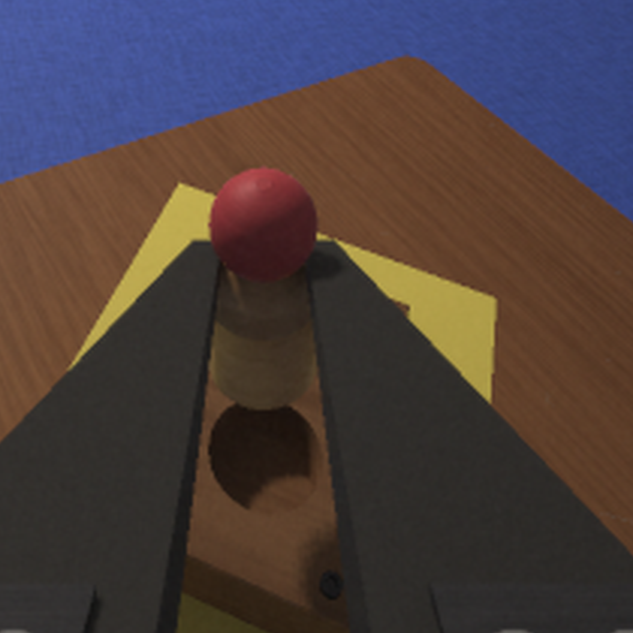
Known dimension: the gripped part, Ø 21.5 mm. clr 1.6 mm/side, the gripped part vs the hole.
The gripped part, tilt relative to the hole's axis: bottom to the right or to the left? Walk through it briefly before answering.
Bottom at (263, 359)
30 mm back along its center line: (263, 252)
If it were straight, that would be at (292, 253)
The difference has a component of 28.1 px to the left
At about 5.57 px/mm, that's 28.1 / 5.57 = 5.0 mm
Its upper end leans asin(5.0 / 30) = 10° that way, so its bottom points to the right
Final answer: right
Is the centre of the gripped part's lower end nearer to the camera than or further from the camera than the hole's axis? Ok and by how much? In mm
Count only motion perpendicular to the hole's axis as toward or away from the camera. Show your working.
Bottom at (263, 359), hole at (265, 452)
Gap along the axis ≈ 27.5 mm
Pushed straight in, it lands at (240, 441)
Its miss has a component of 1.2 px further from the camera
Scale that way ≈ 4.55 px/mm
Offset = 1.2 / 4.55 = 0.3 mm
Final answer: 0.3 mm further
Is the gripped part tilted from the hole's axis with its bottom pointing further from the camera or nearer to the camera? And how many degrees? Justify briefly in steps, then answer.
If it were straight, the gripped part would be seen about 37° from end-on
It's seen about 35° from end-on
Its upper end leans 37 - 35 = 2° nearer to the camera, so its bottom points further from the camera
Final answer: 2° further
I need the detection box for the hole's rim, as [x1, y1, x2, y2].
[208, 397, 322, 514]
